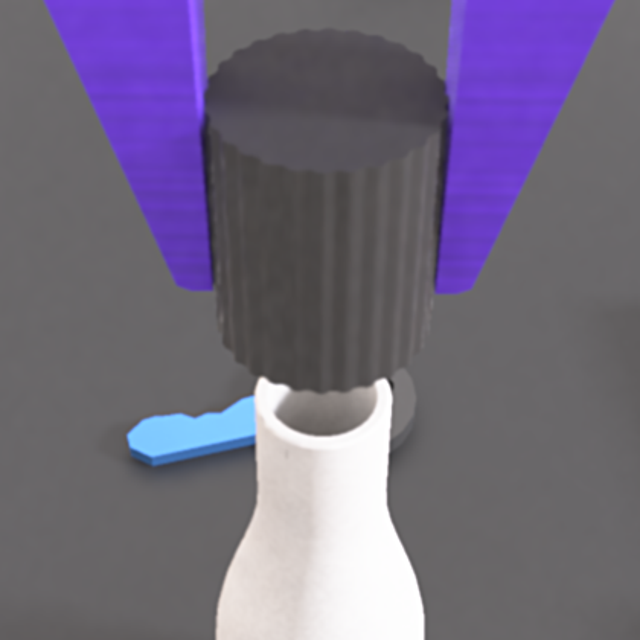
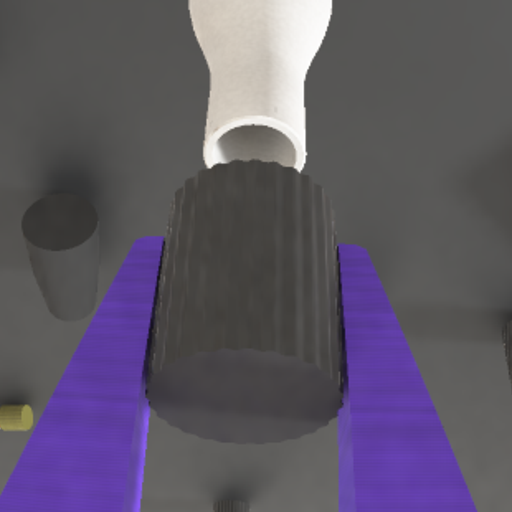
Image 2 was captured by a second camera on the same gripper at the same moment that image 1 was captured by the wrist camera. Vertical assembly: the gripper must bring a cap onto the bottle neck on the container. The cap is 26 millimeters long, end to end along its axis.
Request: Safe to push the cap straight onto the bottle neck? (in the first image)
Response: Yes. It's lined up and straight, so guide it straight on.

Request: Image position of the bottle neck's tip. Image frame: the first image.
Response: (322, 395)

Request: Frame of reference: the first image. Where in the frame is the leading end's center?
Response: (323, 315)

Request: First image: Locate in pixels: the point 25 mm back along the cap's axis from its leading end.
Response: (326, 104)

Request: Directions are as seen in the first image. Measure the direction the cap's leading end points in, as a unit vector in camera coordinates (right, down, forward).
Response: [0.00, 0.72, 0.69]

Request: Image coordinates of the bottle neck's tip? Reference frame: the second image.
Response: (254, 156)

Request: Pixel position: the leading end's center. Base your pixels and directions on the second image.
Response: (251, 220)

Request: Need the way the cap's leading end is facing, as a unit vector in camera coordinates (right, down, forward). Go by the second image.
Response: [0.04, -0.78, 0.63]

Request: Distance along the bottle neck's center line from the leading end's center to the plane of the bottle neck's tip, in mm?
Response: 11.7 mm

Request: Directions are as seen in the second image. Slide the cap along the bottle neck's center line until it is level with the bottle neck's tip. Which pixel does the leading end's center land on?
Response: (254, 157)

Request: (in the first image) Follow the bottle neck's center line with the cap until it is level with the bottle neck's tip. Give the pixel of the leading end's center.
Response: (322, 396)

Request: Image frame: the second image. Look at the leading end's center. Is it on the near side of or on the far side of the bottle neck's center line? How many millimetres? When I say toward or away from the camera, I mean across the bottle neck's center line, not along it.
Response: far side, 0.1 mm
